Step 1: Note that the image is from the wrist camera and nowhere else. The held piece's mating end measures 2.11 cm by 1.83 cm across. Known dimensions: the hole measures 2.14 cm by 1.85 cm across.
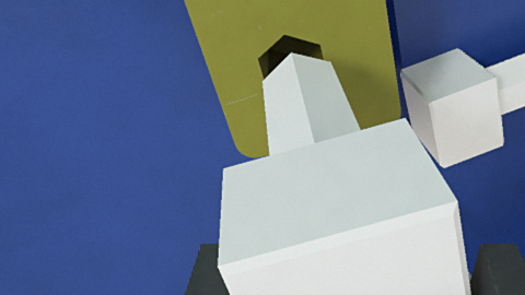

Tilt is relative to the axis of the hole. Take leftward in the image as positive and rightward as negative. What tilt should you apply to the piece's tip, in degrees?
-4°
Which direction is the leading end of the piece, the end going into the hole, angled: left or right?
left
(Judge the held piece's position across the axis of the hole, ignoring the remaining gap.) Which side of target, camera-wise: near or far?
Near.
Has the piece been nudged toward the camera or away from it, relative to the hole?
Toward it
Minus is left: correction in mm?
-2.0 mm
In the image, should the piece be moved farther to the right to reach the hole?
No
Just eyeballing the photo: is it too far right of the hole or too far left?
It's too far right.
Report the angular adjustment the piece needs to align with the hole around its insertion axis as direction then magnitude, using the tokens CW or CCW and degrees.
CW 2
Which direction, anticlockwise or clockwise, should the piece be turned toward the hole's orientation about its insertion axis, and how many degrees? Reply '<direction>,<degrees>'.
clockwise,2
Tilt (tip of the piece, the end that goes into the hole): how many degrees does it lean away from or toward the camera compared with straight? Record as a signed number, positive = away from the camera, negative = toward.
5°
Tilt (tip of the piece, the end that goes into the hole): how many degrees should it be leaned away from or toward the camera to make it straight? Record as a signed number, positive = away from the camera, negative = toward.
-5°
